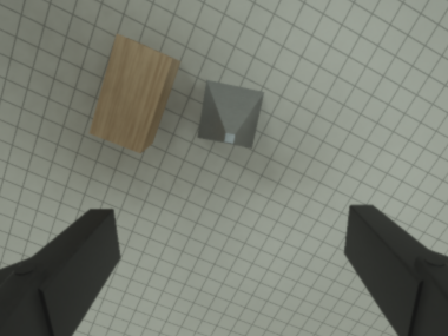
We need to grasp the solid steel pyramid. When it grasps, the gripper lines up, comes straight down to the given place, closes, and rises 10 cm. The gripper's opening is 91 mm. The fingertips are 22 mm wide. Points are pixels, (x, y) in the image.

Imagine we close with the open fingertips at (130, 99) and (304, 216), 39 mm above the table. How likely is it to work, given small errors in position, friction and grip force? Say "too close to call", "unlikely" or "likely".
too close to call
